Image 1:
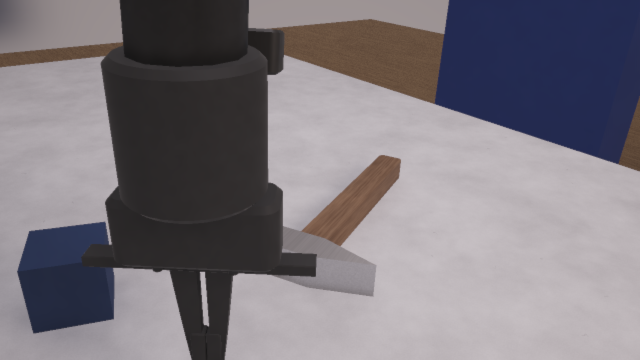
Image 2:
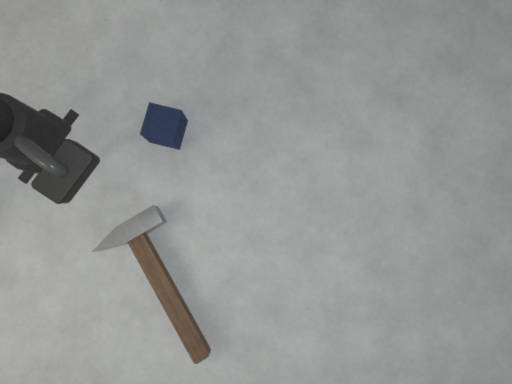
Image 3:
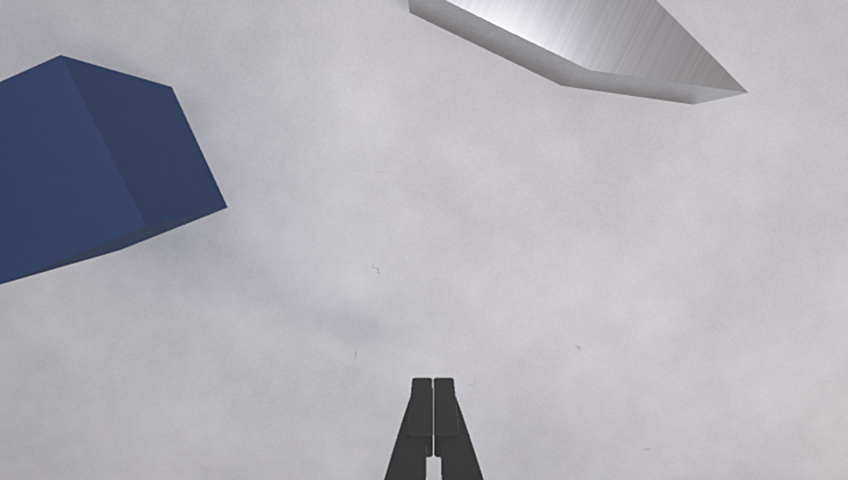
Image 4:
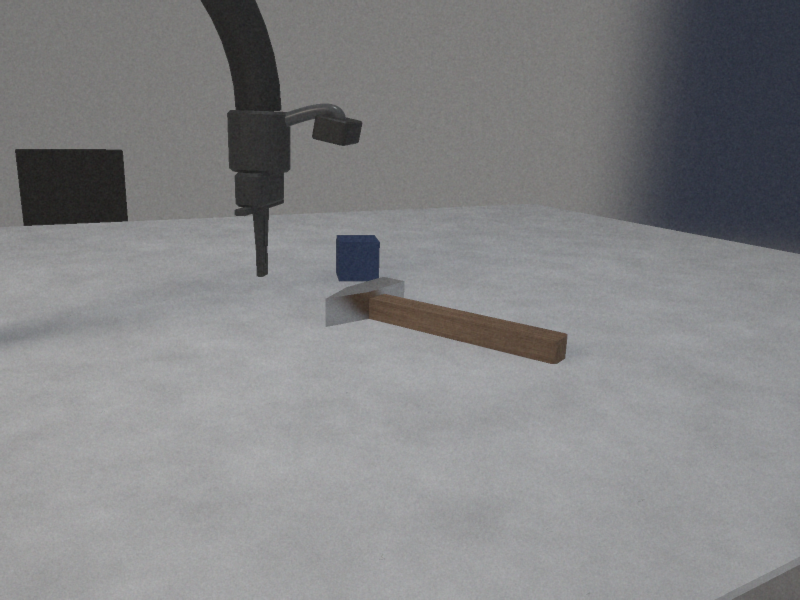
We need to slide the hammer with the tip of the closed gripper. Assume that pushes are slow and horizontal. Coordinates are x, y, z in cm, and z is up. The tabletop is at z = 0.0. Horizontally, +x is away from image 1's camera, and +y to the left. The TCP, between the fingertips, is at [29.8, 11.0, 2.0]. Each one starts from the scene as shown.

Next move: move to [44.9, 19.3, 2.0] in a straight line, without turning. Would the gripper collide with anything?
No

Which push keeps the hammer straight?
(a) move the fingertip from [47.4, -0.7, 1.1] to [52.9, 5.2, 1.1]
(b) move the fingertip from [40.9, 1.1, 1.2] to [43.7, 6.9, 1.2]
(b)

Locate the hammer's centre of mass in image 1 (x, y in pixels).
[303, 249]

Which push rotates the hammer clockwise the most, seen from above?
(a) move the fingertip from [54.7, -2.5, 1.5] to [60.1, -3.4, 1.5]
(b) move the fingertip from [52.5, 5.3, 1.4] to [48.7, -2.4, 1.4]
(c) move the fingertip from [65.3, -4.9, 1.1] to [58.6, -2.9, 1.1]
(b)

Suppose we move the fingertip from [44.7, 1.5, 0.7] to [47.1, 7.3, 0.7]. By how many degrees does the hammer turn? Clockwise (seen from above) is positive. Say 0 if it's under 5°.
-45

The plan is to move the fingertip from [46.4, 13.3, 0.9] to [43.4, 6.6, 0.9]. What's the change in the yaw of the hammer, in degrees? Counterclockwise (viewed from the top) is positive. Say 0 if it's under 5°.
0
